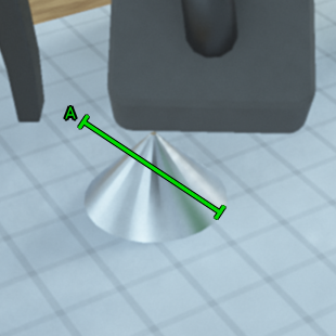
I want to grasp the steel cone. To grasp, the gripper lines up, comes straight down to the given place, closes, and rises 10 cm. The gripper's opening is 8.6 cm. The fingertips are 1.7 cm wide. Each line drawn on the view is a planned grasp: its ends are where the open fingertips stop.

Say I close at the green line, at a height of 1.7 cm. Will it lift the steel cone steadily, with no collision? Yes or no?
No
